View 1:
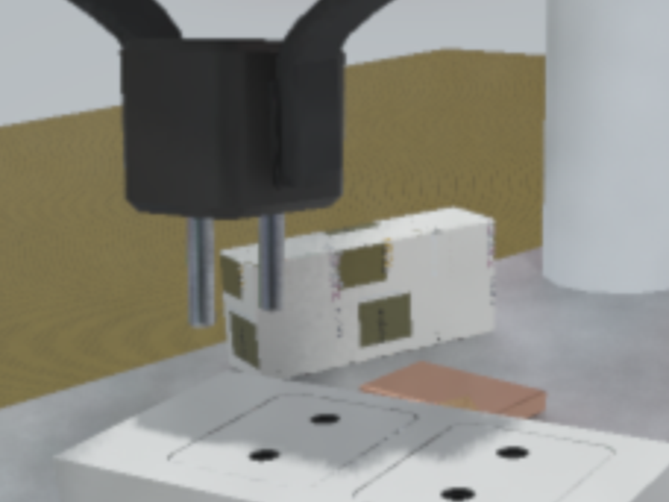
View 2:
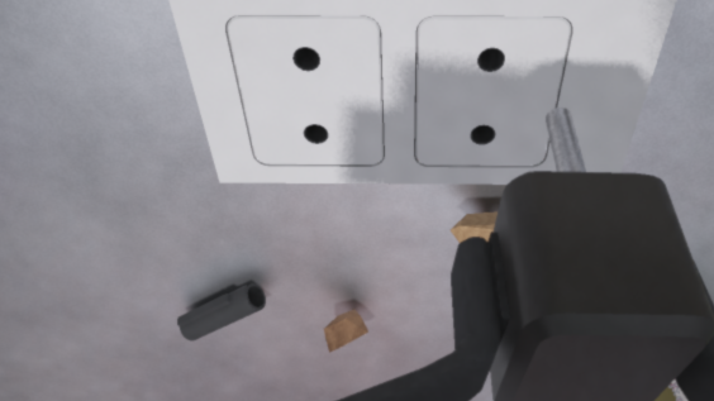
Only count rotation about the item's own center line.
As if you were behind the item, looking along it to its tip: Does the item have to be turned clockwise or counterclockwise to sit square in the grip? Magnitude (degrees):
clockwise, 4°
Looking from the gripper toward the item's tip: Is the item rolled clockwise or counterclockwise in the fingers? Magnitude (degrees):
counterclockwise, 4°
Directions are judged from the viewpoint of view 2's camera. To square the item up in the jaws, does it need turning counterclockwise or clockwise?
clockwise
